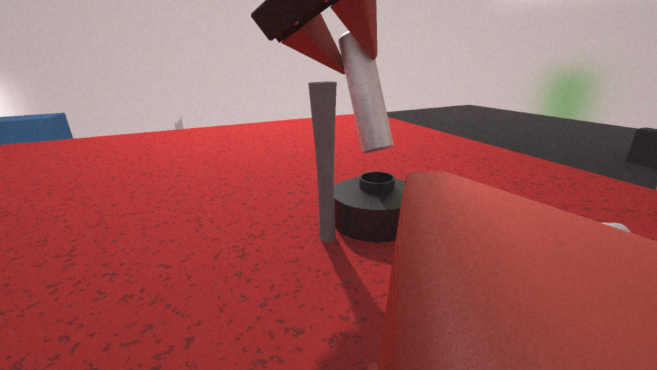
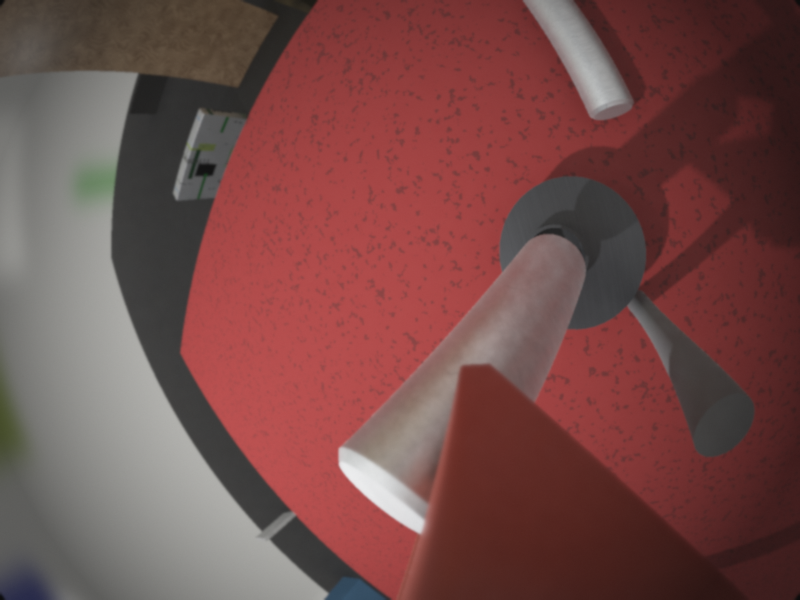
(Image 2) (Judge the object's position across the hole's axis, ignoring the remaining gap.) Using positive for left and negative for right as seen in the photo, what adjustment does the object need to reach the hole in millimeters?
-1.0 mm
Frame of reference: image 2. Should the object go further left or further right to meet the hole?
right
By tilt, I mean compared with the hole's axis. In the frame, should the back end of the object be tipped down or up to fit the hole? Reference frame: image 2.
up
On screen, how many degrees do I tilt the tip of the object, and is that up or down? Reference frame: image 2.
18°, down
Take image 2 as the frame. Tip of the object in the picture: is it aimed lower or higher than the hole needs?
higher
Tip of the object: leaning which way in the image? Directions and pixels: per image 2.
Right
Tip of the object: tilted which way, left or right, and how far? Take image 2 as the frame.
11° to the right
